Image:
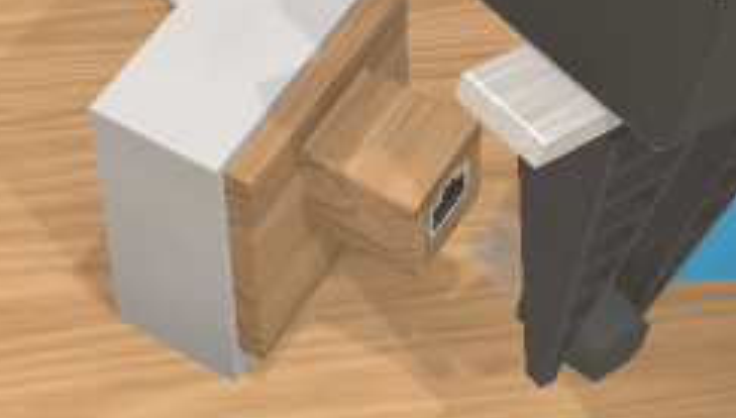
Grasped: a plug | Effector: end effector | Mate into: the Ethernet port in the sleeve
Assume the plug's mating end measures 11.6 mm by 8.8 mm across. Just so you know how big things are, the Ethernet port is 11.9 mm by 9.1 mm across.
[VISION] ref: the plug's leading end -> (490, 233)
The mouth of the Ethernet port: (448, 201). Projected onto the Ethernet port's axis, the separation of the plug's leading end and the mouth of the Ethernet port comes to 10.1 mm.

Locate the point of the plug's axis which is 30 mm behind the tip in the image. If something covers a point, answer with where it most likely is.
(604, 338)
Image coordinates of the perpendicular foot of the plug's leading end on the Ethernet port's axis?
(494, 223)
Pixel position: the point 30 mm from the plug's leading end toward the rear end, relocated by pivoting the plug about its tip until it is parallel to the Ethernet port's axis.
(632, 303)
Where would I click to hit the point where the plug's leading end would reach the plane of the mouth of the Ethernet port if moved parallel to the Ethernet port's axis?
(444, 210)
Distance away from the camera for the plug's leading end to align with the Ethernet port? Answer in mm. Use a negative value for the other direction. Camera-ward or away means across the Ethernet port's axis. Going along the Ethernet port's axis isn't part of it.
0.2
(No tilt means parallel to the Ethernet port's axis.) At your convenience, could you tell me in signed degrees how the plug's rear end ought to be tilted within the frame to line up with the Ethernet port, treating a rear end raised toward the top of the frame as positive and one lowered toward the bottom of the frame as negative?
+15.1°
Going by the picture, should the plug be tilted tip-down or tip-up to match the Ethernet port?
tip-down
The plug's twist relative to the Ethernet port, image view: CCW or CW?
CW
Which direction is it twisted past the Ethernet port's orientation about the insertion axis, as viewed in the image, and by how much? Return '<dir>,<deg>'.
clockwise,17.6
